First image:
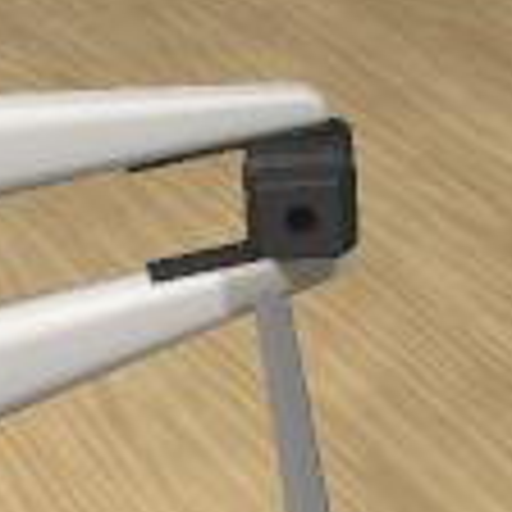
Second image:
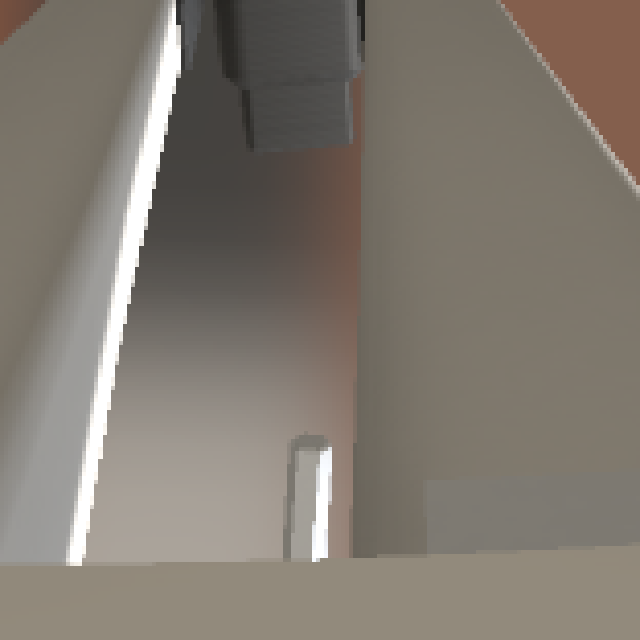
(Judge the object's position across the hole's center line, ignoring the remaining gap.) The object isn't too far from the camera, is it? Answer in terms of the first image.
Yes, it is.
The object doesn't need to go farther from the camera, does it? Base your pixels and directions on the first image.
No, it doesn't.
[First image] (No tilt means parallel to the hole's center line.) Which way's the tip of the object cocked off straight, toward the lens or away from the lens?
Toward
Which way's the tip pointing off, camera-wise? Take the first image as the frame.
Toward the camera.
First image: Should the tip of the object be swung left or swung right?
It should be swung right.
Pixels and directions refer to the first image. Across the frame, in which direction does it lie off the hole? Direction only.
left
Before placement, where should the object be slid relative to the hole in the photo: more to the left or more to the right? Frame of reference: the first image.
It should be slid more to the right.
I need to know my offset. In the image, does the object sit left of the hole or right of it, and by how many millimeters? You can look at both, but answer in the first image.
Left of it, 2.8 mm
